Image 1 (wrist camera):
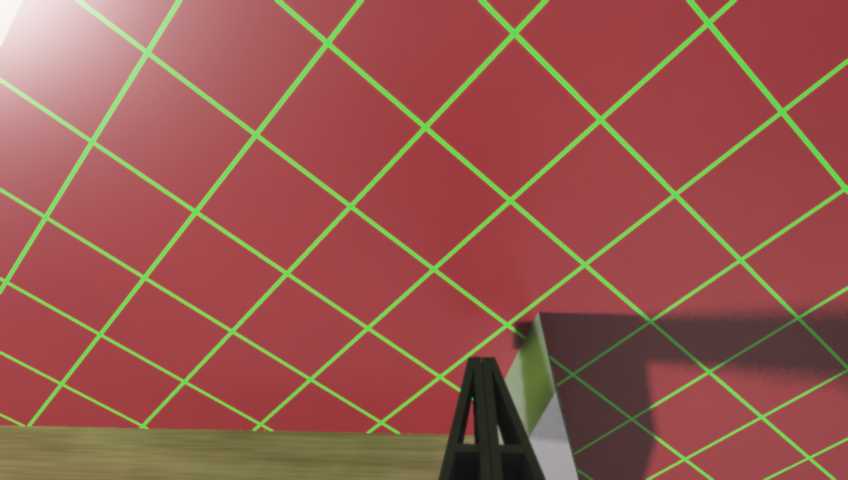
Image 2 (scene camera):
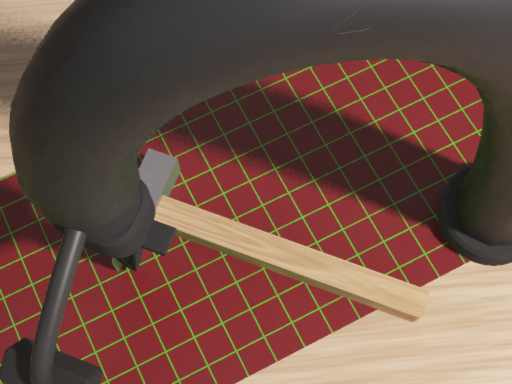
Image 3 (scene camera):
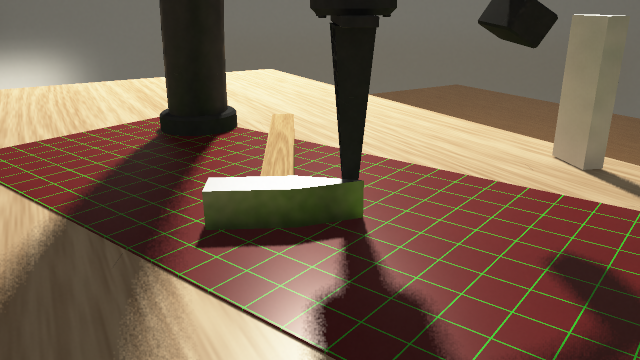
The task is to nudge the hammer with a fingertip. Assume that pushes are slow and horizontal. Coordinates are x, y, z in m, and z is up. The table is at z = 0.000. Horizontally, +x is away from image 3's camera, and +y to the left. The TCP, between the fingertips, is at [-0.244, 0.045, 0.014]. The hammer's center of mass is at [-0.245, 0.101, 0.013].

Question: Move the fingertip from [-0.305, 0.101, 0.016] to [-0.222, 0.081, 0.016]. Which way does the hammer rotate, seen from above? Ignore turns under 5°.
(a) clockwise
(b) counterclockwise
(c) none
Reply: b
